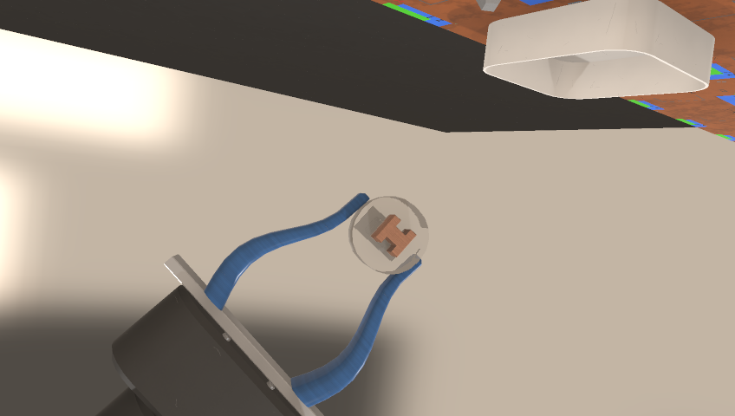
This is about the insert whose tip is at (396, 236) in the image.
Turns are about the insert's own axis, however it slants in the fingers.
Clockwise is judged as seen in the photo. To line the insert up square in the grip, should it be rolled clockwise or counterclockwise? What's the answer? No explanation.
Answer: clockwise
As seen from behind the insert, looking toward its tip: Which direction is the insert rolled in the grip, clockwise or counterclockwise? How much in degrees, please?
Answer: clockwise, 7°
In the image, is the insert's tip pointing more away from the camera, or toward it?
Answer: toward
